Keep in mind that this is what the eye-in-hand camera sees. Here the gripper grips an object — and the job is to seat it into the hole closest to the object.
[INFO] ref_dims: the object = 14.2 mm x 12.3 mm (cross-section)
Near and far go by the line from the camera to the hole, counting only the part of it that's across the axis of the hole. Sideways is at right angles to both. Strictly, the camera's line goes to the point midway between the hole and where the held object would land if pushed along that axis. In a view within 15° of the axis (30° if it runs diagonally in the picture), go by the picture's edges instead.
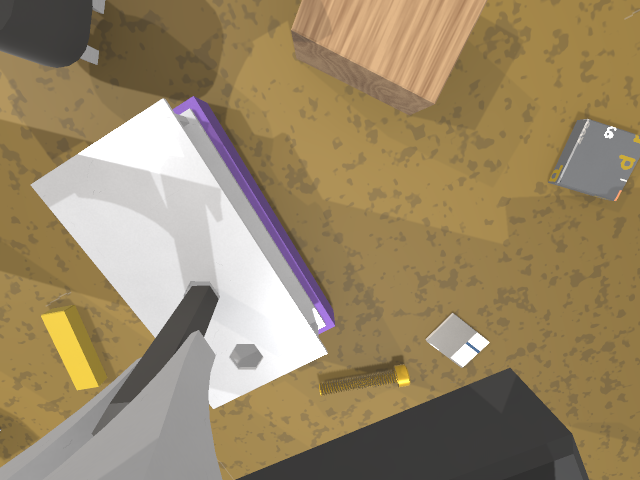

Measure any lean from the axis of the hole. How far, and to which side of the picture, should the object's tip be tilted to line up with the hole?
4° to the right

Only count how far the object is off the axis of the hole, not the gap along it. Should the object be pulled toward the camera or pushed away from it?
pushed

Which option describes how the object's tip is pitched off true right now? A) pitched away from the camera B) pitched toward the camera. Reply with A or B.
A

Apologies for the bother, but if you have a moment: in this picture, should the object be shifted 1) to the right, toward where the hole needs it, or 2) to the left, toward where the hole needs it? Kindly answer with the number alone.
2
